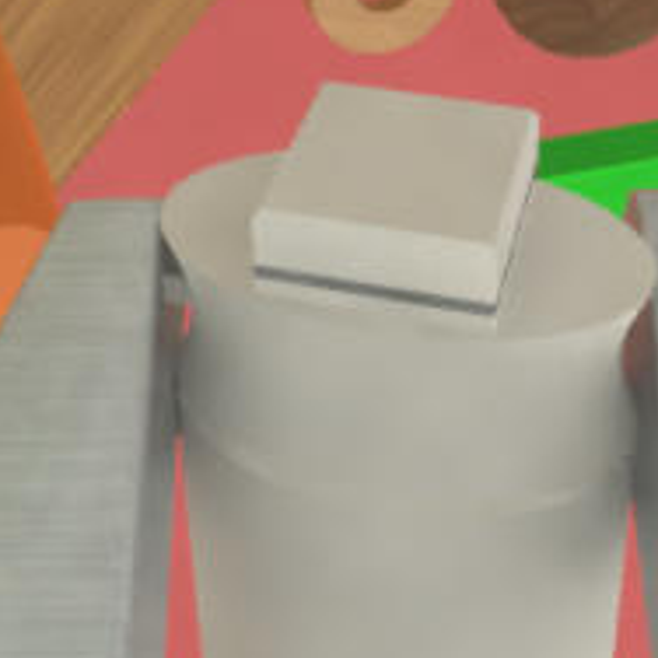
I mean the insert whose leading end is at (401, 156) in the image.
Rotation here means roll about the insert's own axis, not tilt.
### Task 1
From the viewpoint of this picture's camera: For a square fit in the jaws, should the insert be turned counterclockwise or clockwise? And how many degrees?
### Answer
16° counterclockwise

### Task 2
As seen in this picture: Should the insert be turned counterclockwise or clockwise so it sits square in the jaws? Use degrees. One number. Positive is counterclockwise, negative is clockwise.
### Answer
16

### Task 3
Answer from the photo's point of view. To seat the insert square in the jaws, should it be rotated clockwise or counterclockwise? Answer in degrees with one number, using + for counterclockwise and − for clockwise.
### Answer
16

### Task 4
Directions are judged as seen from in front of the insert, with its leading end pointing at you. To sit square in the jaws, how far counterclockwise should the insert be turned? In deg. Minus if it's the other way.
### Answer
16
